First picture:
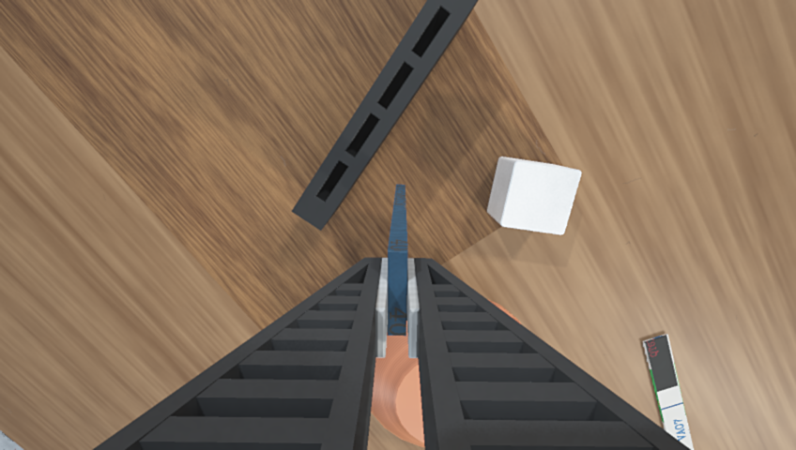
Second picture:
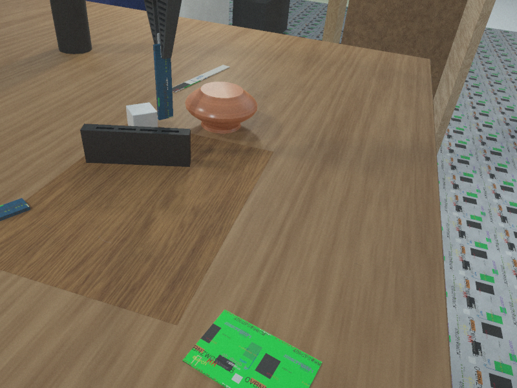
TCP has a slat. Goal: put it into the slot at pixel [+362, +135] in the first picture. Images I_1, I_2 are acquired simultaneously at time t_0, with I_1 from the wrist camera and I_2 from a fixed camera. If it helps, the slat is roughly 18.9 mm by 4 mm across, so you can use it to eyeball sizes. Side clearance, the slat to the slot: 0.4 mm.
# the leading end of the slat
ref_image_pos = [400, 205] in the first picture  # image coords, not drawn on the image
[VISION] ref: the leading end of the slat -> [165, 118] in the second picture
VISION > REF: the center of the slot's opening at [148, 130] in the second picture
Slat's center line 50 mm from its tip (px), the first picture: [399, 237]
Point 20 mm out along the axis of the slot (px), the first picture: [356, 136]
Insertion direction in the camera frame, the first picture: [0.00, -0.27, 0.96]
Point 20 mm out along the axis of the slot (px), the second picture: [147, 114]
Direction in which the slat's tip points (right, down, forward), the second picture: [-0.08, 0.80, 0.59]
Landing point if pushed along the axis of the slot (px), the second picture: [165, 118]
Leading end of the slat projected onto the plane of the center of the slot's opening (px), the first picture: [400, 204]
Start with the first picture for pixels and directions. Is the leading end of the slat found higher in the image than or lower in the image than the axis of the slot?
Lower
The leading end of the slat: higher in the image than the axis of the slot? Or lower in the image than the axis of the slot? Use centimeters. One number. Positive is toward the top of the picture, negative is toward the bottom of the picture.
-3.07
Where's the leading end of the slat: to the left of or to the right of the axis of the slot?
Right
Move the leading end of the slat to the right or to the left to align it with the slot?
Left
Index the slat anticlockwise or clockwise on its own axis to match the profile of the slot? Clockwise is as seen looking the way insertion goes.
Clockwise
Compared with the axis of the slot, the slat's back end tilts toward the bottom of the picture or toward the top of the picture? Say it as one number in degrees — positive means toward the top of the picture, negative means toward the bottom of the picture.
0
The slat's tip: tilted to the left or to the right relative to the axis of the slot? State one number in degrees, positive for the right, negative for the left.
1
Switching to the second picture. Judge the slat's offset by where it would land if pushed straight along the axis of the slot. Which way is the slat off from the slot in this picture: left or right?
right
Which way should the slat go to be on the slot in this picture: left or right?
left
